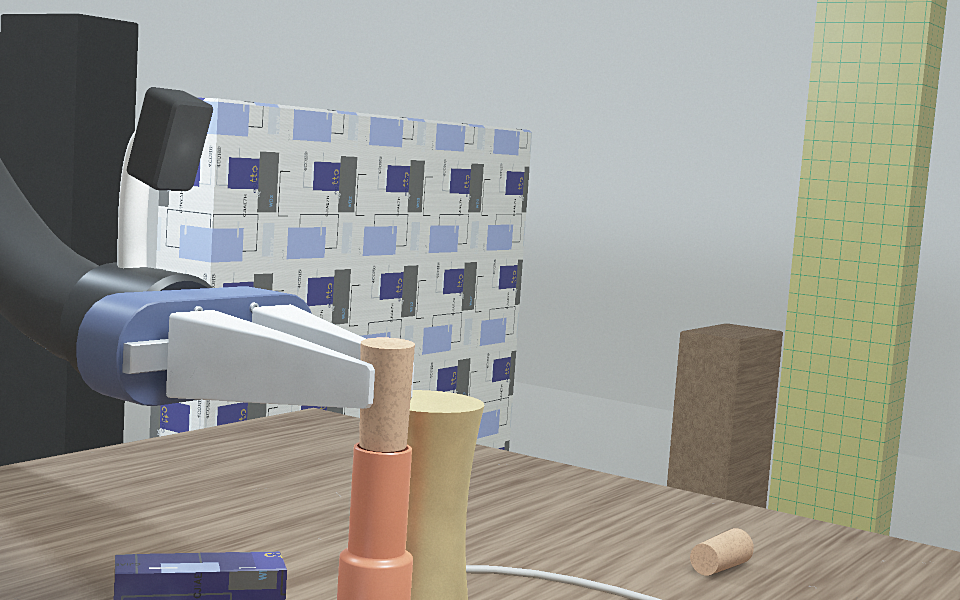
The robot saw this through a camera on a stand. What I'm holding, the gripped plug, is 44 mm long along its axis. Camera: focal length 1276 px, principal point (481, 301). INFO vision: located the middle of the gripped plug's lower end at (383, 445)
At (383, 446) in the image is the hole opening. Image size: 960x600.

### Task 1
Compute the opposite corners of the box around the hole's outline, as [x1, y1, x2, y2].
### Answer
[357, 440, 408, 452]
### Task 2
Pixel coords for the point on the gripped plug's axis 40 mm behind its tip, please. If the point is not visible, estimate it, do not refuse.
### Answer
(387, 353)
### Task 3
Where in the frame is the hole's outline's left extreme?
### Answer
(357, 445)
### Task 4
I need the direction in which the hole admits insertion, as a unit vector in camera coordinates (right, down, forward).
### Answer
[-0.07, 0.99, 0.12]
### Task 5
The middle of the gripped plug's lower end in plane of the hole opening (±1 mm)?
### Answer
Yes
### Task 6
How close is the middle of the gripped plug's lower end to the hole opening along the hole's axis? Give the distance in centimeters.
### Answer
0.07 cm
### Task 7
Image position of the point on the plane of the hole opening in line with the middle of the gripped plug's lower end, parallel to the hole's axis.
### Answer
(382, 446)
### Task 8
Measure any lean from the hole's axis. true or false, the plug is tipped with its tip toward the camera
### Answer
false
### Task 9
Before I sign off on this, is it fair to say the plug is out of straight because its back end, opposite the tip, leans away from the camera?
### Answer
No
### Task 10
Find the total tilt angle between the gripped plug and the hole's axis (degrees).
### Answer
3°
